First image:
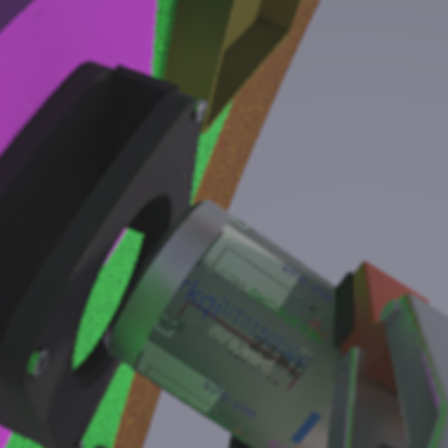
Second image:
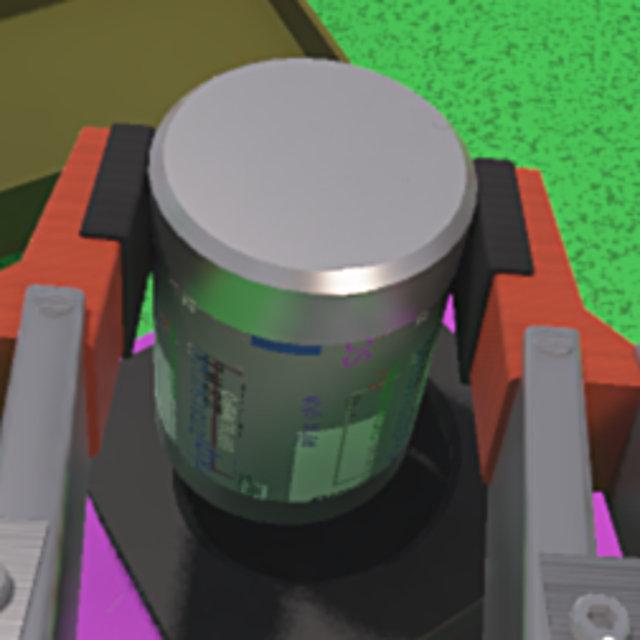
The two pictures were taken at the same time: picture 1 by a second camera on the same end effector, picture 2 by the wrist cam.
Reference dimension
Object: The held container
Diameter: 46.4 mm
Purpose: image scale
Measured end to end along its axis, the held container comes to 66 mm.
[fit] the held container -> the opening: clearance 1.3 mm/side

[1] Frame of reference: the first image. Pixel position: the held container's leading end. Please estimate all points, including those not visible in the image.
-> (152, 272)

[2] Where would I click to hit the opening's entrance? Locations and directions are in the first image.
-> (124, 292)

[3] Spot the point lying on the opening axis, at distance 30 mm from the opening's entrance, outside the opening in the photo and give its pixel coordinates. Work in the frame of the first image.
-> (231, 339)

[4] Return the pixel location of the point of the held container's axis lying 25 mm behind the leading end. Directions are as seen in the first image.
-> (233, 326)

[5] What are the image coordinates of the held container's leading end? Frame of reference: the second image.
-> (285, 415)

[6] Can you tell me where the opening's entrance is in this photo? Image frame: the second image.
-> (316, 452)

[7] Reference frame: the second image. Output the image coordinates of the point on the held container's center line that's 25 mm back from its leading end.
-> (295, 332)

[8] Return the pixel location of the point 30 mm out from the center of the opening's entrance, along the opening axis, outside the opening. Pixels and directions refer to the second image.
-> (297, 352)

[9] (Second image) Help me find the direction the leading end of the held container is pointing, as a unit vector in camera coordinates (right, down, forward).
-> [-0.13, 0.64, 0.75]

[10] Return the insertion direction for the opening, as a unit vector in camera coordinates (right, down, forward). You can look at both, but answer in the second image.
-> [0.07, 0.66, 0.75]

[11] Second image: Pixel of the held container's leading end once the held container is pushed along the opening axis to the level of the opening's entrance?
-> (287, 428)

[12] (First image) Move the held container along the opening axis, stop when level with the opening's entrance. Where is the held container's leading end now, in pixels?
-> (138, 265)

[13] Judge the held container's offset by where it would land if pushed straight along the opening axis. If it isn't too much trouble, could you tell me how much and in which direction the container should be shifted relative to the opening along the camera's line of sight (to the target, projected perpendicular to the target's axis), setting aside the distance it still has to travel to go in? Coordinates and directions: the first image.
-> 1.8 mm toward the camera

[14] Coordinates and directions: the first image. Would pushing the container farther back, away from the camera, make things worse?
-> Yes

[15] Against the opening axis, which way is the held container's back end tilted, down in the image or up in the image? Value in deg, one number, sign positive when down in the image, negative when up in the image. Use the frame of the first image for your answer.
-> 10

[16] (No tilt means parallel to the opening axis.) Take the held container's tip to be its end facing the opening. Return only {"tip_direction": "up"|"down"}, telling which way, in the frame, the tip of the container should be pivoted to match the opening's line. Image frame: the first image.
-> {"tip_direction": "down"}

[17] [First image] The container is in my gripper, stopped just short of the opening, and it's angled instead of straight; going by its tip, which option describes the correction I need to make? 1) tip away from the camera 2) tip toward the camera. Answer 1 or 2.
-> 1

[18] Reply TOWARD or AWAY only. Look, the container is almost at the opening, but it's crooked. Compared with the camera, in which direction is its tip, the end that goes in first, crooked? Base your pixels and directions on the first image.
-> TOWARD

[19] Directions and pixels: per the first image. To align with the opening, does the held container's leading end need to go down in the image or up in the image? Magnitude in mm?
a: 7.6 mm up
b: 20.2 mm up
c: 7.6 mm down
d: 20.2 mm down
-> c

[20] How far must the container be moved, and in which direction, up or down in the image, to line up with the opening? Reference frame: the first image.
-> 7.6 mm down
